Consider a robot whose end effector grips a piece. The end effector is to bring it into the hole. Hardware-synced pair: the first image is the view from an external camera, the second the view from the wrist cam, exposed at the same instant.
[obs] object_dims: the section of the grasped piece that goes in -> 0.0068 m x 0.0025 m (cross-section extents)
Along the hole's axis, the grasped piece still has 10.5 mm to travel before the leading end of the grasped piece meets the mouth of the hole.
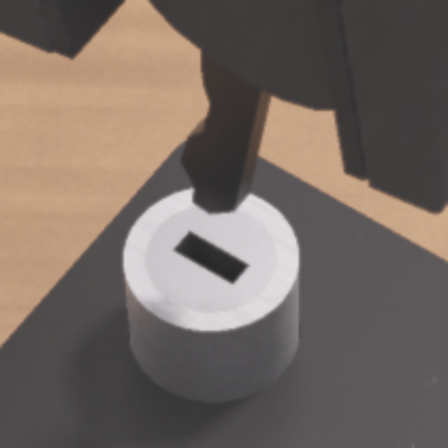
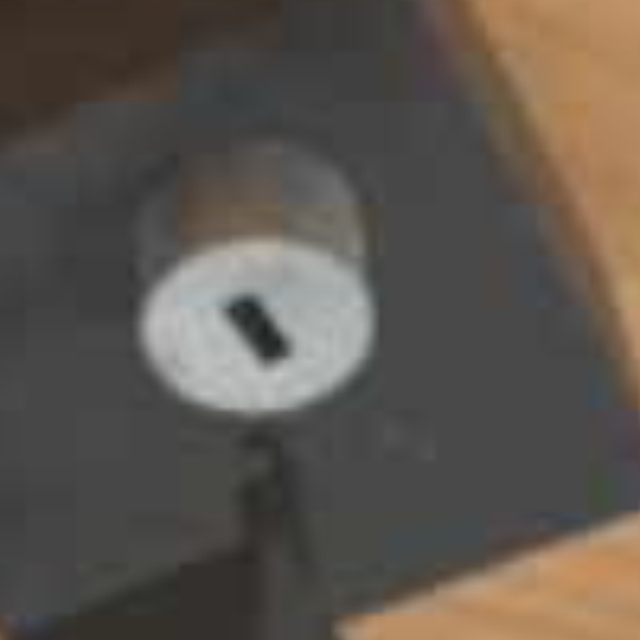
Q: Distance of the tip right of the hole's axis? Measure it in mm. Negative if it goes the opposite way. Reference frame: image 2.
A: -0.4
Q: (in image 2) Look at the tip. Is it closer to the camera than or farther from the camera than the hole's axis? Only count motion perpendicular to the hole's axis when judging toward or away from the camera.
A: farther
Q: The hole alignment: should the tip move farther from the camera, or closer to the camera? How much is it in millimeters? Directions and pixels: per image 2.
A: 0.8 mm closer
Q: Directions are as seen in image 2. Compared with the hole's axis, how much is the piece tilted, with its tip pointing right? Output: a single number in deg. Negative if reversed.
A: -3.9
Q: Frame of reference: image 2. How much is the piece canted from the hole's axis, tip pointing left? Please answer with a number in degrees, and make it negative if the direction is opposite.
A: 3.9
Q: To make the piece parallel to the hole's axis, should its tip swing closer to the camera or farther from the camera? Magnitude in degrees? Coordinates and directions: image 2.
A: 8.8° farther
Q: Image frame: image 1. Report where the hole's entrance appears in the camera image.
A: (211,257)
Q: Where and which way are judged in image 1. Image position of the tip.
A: (208,200)
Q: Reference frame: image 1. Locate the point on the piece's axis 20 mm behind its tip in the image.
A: (232,81)
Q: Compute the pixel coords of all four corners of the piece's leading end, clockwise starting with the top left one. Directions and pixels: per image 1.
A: (207,185), (225,197), (210,215), (192,203)
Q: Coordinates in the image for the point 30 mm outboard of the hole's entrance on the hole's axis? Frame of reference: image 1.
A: (202,57)
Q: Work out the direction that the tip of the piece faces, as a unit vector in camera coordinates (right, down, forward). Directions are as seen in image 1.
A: [-0.13, 0.36, 0.92]
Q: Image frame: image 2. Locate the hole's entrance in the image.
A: (258,329)
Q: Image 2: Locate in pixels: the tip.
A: (260,436)
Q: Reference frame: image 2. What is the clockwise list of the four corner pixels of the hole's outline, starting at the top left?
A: (218,305), (252,290), (297,353), (263,367)
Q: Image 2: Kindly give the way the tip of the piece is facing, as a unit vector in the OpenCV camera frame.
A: [-0.17, -0.82, 0.55]
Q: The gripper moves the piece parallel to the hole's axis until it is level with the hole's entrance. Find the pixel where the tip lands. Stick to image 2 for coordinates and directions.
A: (253,338)
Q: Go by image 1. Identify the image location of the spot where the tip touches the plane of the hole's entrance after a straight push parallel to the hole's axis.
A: (211,265)
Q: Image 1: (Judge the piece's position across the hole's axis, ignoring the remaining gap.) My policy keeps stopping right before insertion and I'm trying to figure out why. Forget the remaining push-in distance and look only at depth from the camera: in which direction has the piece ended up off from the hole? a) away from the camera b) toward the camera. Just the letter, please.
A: b
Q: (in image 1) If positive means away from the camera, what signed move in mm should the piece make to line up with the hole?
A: +0.9 mm
